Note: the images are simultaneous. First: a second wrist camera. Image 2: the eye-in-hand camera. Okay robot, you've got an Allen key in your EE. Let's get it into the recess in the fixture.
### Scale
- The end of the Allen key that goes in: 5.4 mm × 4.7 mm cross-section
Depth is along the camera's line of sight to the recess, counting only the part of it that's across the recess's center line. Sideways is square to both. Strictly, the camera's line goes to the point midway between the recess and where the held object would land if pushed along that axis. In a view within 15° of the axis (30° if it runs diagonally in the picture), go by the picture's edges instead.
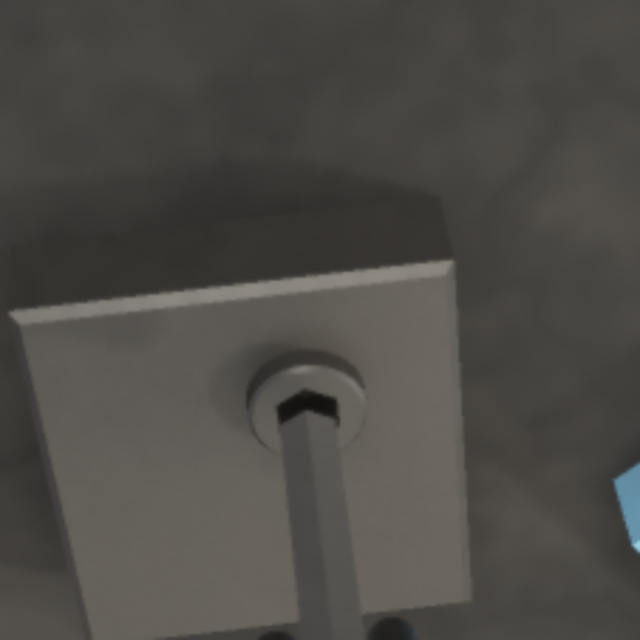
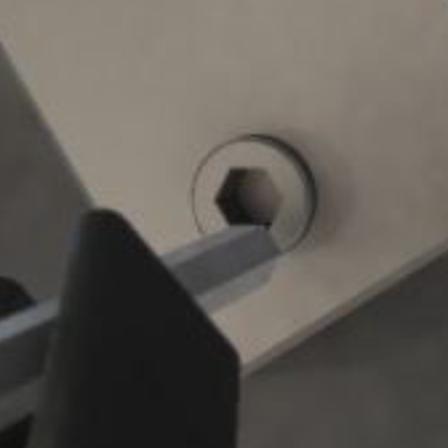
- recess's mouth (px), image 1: (308,416)
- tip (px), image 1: (308,432)
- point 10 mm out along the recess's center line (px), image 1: (317,490)
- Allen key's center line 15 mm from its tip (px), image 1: (322,552)
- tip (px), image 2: (251,253)
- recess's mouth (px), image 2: (248,200)
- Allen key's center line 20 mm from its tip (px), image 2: (171,291)
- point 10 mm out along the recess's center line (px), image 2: (213,213)
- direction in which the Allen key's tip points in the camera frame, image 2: [0.26, 0.02, 0.97]
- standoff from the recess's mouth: 7.4 mm
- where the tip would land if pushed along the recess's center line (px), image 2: (275,242)
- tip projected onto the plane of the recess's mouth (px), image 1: (302,378)

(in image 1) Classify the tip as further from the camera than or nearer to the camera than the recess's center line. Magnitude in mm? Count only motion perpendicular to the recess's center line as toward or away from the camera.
nearer, 4.2 mm

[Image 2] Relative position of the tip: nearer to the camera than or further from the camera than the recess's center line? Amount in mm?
nearer, 0.8 mm
